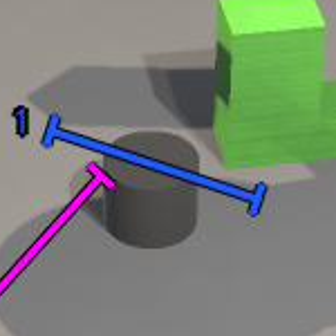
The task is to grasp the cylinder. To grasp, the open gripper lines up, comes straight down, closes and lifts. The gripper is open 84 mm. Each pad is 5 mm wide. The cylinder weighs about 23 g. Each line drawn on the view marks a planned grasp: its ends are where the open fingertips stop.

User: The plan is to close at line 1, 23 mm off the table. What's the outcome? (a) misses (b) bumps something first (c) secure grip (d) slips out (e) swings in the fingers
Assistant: c
